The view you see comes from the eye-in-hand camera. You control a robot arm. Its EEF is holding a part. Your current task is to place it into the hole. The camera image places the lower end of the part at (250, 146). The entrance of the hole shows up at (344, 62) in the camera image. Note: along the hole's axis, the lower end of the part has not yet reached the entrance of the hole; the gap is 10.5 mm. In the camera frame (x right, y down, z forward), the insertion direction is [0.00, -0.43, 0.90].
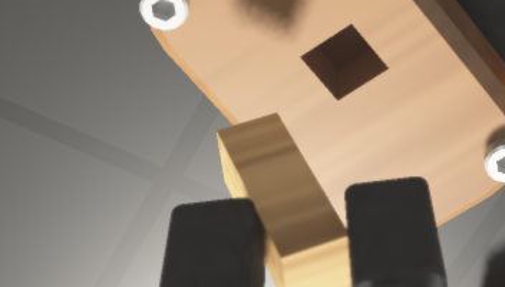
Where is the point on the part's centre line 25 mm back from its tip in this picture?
(318, 273)

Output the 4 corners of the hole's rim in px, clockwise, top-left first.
(299, 56), (351, 23), (389, 68), (337, 101)

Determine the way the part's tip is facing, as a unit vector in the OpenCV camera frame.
[-0.36, -0.42, 0.83]

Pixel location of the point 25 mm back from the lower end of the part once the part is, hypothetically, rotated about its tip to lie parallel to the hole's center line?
(236, 278)

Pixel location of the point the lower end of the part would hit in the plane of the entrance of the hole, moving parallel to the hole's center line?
(255, 102)

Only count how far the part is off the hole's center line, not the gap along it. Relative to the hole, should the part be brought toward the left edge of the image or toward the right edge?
It should be brought toward the right edge.

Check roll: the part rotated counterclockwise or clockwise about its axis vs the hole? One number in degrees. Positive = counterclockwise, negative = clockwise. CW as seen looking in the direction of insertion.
-31

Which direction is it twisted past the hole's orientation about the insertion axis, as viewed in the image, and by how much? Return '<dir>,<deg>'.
clockwise,31

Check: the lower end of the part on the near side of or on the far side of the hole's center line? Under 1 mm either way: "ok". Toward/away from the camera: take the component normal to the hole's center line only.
far side

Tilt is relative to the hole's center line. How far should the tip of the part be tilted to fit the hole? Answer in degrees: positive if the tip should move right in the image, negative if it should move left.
+21°

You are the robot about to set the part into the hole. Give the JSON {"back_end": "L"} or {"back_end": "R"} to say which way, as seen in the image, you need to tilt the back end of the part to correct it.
{"back_end": "L"}

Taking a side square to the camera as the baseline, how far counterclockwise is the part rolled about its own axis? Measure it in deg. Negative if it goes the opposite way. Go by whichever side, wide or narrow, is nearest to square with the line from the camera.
-15
